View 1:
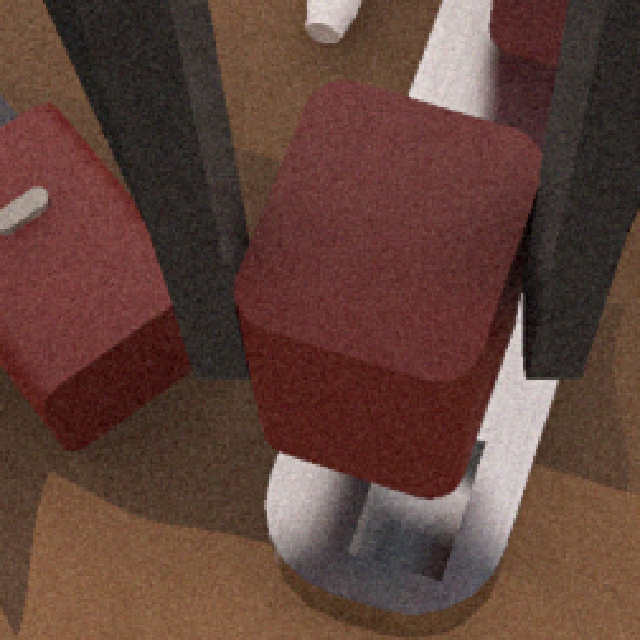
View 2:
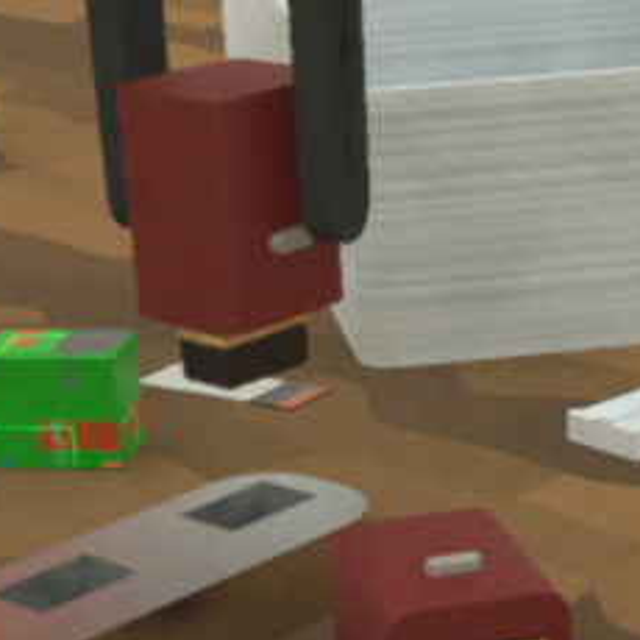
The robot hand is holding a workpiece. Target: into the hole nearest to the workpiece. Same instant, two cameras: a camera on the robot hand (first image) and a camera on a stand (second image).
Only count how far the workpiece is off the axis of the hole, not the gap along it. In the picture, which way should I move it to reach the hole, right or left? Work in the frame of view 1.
right
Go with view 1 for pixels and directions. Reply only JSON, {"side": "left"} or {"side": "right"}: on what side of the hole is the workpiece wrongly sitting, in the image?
{"side": "left"}
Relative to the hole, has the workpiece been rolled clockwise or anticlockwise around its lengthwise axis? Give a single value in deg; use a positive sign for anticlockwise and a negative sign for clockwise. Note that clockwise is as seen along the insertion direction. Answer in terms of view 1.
-1
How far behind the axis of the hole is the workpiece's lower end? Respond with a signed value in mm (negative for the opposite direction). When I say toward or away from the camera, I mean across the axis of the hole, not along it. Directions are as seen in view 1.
3
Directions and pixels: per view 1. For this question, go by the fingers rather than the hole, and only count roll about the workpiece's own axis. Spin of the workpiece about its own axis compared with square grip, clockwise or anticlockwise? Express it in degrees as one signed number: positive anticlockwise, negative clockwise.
-19
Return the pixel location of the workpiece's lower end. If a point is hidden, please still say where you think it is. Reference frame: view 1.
[390, 402]
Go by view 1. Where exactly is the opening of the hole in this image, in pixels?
[417, 496]
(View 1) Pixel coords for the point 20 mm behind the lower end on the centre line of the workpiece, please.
[390, 328]
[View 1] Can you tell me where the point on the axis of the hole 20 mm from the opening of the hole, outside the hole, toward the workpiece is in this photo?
[420, 440]
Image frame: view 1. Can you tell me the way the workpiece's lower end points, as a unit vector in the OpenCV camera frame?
[0.00, 0.32, 0.95]
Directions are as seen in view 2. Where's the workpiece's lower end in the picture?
[246, 371]
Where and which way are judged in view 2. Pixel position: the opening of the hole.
[248, 505]
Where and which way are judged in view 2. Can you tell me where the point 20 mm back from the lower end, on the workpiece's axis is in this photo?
[236, 234]
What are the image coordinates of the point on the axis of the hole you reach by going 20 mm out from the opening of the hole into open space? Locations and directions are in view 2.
[238, 376]
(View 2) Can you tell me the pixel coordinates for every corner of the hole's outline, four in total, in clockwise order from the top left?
[178, 515], [263, 480], [318, 495], [232, 531]
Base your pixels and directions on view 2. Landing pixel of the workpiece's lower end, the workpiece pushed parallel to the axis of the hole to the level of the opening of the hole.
[257, 516]
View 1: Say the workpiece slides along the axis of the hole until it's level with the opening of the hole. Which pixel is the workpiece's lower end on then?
[390, 468]
